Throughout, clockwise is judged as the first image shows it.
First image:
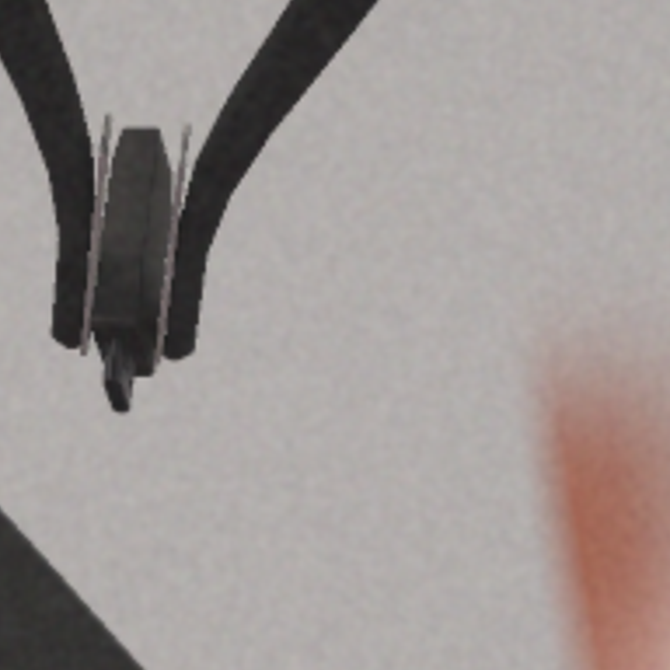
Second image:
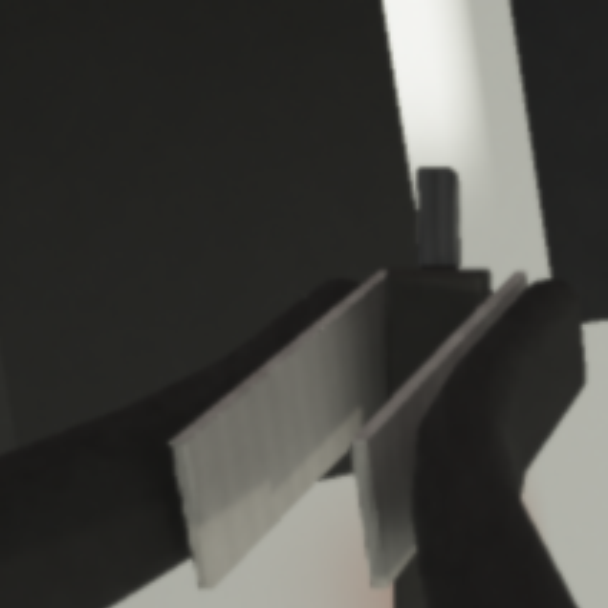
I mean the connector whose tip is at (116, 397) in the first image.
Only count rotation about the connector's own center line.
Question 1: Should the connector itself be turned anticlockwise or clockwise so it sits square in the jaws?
Clockwise
